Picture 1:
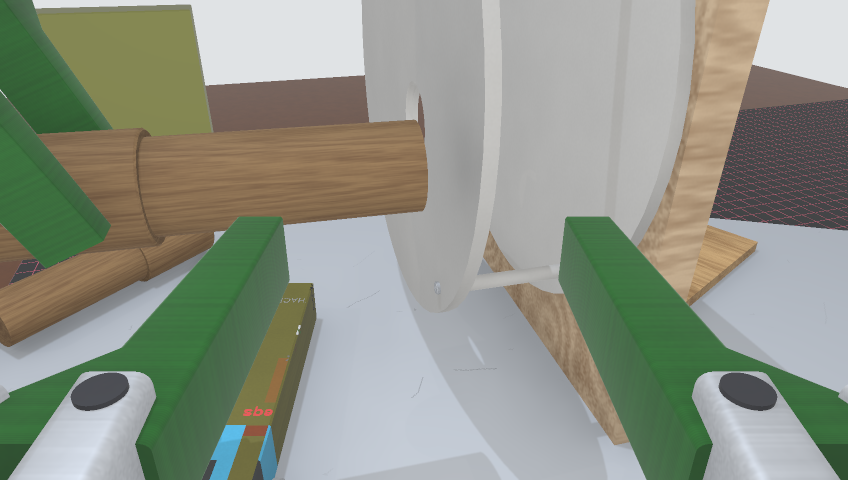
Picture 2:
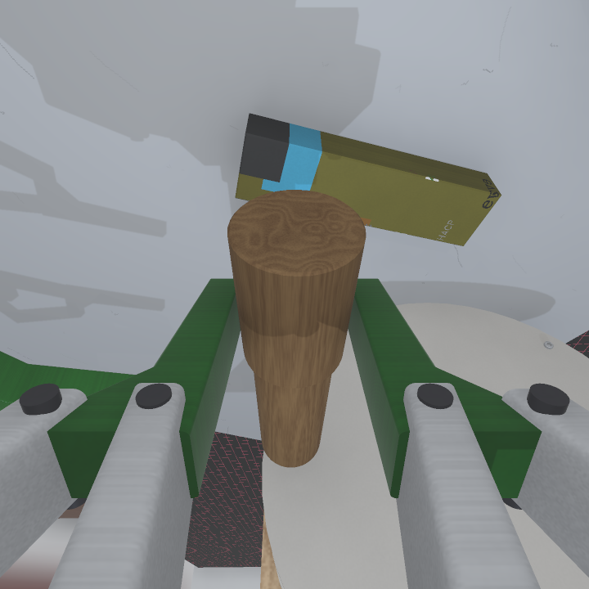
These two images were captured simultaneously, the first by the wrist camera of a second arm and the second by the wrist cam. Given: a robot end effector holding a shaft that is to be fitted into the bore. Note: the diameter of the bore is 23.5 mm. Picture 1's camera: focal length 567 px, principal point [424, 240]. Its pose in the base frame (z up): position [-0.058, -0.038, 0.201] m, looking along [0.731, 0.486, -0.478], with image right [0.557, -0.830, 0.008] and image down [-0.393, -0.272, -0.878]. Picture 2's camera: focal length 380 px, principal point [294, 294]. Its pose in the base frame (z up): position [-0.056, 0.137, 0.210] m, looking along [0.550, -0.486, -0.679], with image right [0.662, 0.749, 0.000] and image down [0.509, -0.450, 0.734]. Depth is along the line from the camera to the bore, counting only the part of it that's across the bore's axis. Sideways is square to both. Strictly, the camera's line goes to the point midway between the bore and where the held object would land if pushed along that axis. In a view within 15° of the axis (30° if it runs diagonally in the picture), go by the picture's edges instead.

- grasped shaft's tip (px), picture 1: [417, 166]
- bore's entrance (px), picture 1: [414, 122]
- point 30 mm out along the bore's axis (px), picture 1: [327, 128]
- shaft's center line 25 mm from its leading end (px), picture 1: [317, 174]
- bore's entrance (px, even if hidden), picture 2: [421, 435]
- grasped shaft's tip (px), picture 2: [290, 437]
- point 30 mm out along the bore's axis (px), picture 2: [441, 402]
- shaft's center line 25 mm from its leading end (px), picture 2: [291, 407]
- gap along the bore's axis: 13.0 mm
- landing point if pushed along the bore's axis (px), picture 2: [291, 449]
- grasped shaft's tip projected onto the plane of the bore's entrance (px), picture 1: [466, 161]
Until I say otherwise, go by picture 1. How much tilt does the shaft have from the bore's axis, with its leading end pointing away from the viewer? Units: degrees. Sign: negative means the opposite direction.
-1
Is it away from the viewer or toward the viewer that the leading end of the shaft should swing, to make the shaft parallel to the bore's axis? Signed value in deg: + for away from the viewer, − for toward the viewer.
1
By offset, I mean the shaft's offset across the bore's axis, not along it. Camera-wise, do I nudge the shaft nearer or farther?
farther
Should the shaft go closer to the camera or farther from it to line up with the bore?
Farther
